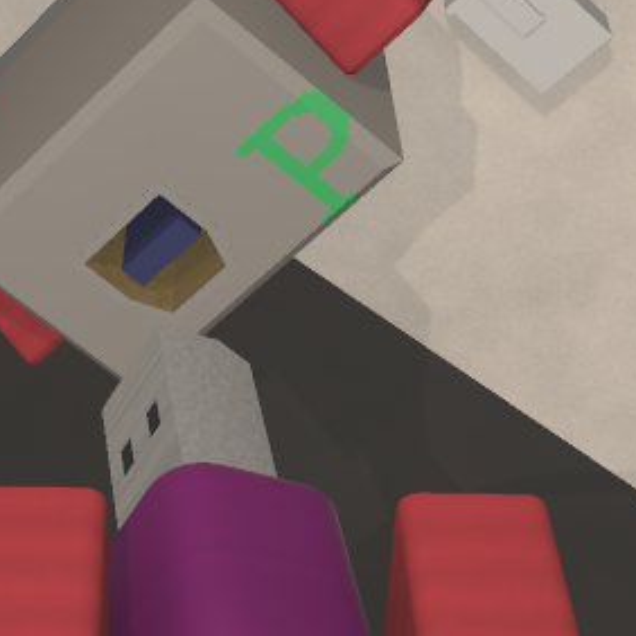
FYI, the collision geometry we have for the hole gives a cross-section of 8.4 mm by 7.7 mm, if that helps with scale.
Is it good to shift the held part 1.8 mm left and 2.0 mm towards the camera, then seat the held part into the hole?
Not yet. That move goes the wrong way. Swing the held part's tail end 11° left and 8° towards the camera, pivoting on its tip. Turn it 15° clockwise, as seen from its tail end. Move the held part 1.8 mm left and 2.0 mm away from the camera. Then slide it straight in.
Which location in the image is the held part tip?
(179,377)
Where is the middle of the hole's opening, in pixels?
(160,259)
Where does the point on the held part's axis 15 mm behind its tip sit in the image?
(219,587)
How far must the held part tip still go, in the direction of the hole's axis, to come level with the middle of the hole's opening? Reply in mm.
14.8 mm
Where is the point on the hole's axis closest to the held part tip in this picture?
(150,399)
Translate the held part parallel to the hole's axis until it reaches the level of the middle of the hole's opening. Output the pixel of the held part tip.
(186,238)
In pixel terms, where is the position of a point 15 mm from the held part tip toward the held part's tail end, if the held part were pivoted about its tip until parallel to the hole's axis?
(170,563)
